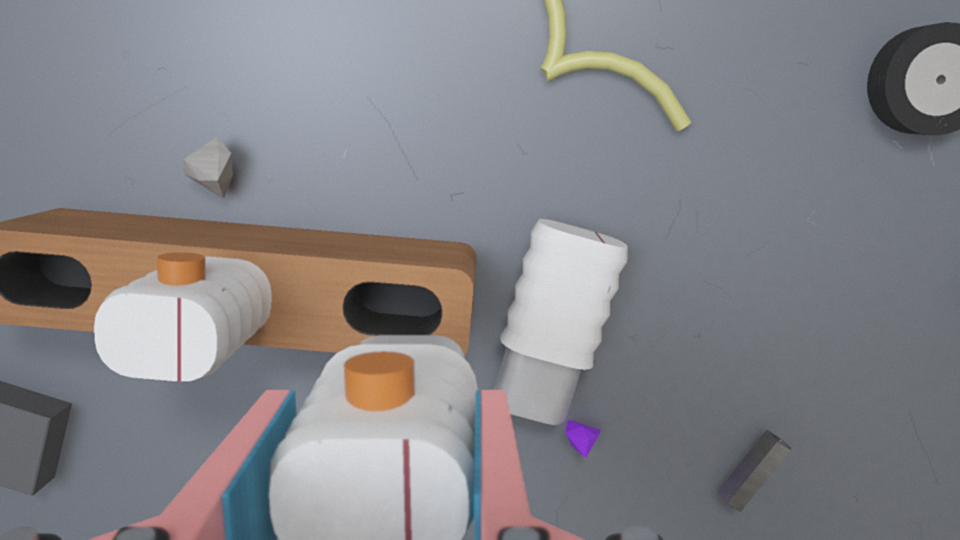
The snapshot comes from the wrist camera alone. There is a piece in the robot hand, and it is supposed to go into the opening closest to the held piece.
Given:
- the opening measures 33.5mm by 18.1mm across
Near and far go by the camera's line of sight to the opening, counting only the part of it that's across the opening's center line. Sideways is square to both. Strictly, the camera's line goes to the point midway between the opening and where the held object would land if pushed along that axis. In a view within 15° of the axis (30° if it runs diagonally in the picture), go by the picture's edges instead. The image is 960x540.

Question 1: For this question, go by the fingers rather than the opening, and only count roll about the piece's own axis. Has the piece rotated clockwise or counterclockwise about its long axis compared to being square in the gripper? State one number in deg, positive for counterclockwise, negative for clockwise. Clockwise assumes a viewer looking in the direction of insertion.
0
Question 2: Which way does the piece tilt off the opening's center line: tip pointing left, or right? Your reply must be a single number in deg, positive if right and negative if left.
-1
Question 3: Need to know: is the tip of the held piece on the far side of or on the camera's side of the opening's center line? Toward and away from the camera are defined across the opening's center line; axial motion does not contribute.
Camera's side
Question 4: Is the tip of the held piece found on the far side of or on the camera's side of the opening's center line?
Camera's side
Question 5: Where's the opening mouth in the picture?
(392, 310)
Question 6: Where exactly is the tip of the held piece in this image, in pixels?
(408, 360)
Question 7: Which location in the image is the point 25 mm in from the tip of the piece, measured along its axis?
(399, 396)
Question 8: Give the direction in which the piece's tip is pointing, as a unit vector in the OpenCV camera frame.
[0.00, -0.22, 0.98]
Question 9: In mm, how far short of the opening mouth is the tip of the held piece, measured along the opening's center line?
55.9 mm
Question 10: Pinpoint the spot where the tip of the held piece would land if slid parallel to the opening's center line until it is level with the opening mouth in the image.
(427, 306)
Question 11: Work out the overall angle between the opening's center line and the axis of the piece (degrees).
1
